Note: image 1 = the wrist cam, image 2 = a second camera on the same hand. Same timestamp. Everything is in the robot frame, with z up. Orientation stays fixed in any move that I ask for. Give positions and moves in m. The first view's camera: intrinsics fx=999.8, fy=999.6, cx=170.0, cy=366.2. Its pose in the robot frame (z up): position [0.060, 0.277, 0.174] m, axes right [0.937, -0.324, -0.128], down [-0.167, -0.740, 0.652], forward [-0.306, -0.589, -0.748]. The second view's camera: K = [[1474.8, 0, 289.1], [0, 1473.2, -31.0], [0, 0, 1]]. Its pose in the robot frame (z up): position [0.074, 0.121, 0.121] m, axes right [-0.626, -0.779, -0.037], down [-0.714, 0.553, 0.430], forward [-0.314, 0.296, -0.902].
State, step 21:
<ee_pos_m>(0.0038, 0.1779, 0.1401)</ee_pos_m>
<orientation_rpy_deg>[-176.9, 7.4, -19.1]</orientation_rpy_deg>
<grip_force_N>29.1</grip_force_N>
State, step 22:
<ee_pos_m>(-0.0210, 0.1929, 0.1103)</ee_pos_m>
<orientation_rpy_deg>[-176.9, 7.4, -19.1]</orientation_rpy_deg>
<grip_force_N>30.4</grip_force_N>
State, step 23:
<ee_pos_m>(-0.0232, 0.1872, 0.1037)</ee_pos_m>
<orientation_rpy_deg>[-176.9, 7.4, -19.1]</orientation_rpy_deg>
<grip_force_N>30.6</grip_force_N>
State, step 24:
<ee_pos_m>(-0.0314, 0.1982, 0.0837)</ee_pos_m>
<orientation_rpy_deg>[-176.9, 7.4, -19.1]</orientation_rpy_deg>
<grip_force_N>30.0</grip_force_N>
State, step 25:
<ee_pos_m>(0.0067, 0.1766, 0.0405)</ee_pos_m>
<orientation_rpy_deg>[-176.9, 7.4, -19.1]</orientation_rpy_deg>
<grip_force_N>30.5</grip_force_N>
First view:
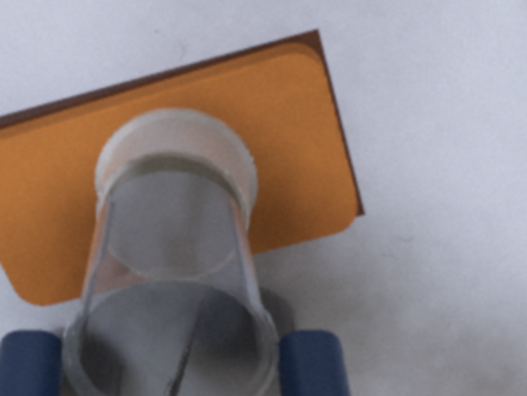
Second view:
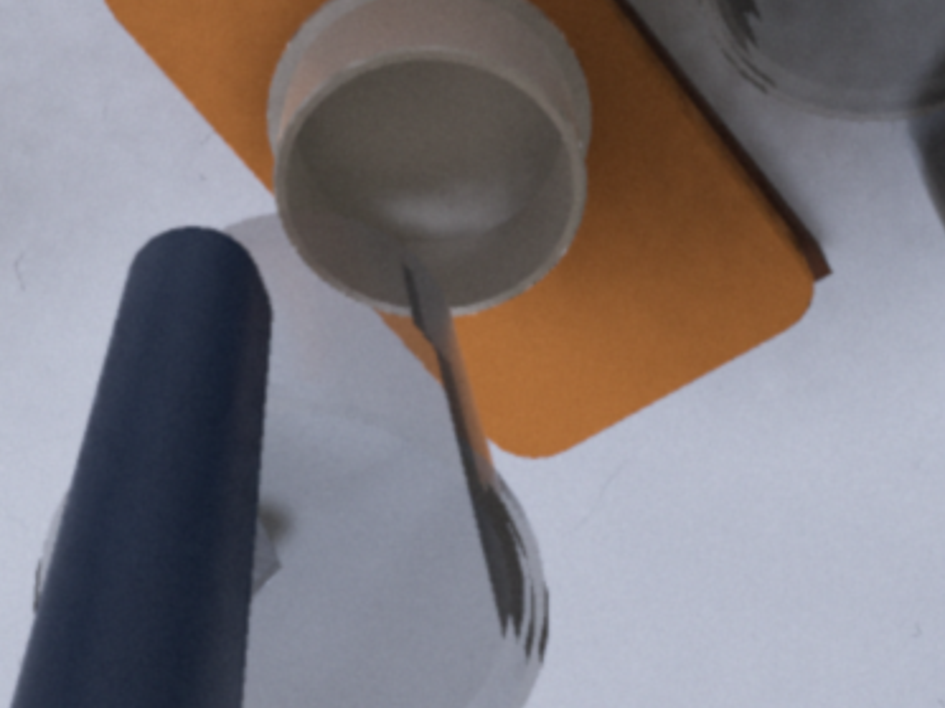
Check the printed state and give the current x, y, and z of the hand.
(0.0067, 0.1766, 0.0405)
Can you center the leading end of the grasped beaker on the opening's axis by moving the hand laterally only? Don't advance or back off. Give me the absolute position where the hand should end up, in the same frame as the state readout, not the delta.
(0.0016, 0.1655, 0.0409)
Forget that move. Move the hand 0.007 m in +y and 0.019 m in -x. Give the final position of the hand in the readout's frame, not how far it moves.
(-0.0123, 0.1836, 0.0405)
